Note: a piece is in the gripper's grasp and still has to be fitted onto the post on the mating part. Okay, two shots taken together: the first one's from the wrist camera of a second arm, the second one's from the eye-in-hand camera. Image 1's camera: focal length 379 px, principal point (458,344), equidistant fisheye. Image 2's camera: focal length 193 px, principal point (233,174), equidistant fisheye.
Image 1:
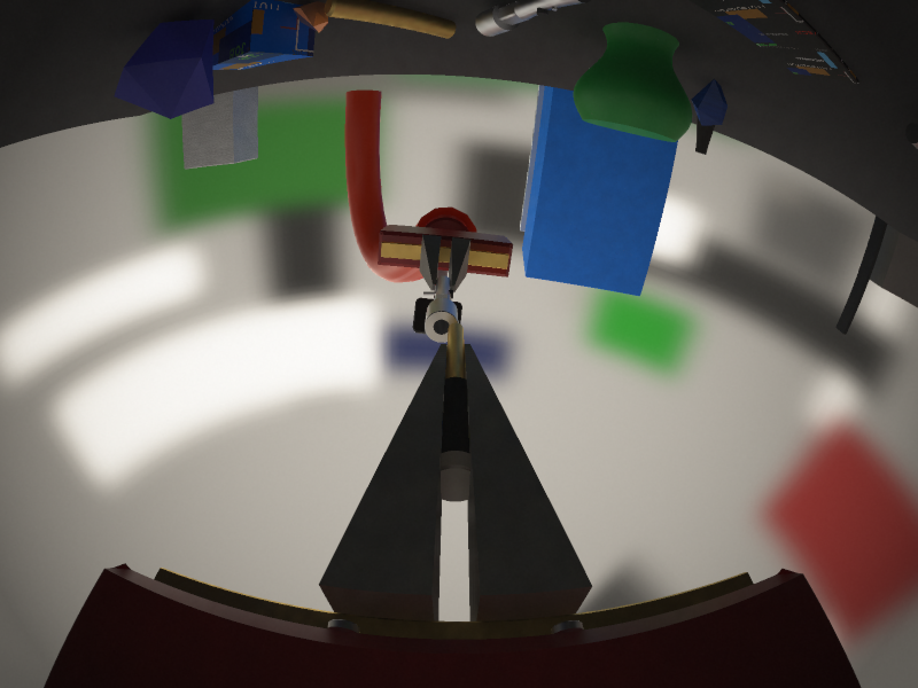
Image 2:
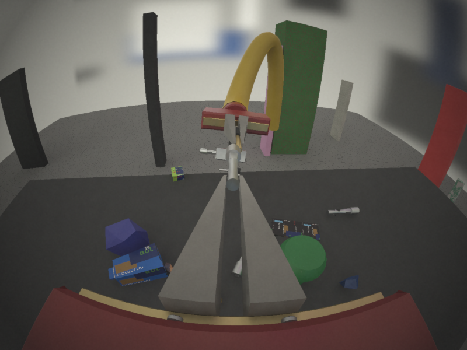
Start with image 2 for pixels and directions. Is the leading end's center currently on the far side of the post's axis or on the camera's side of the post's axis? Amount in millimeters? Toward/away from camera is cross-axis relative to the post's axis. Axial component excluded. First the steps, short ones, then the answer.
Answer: Leading end at (233,150), post at (238,150)
Gap along the axis ≈ 4.3 mm
Pushed straight on, it lands at (233,149)
Its miss has a component of 1.5 px towards the camera
Scale that way ≈ 0.79 px/mm
Offset = 1.5 / 0.79 = 1.9 mm
Answer: camera's side, 1.9 mm
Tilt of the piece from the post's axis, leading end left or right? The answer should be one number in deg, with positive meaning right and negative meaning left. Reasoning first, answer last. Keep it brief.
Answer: Leading end at (233,150)
50 mm back along its center line: (233,168)
If it were straight, that would be at (234,169)
The difference has a component of 0.8 px left
At about 1.09 px/mm, that's 0.8 / 1.09 = 0.7 mm
Its rear end leans asin(0.7 / 50) = 1° that way, so its leading end points right
Answer: 1
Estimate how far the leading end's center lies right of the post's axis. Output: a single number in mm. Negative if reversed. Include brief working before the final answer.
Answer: Leading end at (233,150), post at (238,150)
Gap along the axis ≈ 4.3 mm
Pushed straight on, it lands at (233,149)
Its miss has a component of 5.6 px left
Scale that way ≈ 0.85 px/mm
Offset = 5.6 / 0.85 = 6.6 mm
Answer: -6.6
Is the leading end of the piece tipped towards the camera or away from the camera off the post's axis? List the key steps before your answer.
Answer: If it were straight, the piece would be seen about 21° from end-on
It's seen about 19° from end-on
Its rear end leans 21 - 19 = 2° towards the camera, so its leading end points away from the camera
Answer: away
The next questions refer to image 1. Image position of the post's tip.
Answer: (455,329)
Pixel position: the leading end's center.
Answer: (441,327)
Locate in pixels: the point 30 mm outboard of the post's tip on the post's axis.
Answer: (455,307)
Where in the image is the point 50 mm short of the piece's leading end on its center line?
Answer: (442,296)
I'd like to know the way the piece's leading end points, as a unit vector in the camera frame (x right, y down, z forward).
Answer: [0.03, 0.41, -0.91]
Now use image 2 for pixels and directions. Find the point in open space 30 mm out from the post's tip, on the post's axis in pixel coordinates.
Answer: (240,160)
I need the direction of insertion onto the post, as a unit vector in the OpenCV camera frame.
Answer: [-0.02, -0.47, 0.88]
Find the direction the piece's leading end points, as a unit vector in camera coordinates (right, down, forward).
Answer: [0.00, -0.43, 0.90]
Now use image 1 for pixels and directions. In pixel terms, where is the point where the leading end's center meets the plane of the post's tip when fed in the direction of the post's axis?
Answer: (441,330)
